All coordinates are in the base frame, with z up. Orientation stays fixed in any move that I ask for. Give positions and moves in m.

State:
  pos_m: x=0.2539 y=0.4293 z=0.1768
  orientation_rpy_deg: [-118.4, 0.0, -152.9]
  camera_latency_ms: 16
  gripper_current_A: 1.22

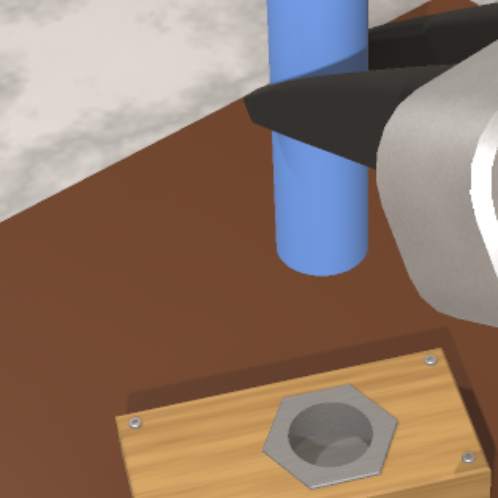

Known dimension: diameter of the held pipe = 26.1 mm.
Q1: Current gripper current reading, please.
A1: 1.22 A
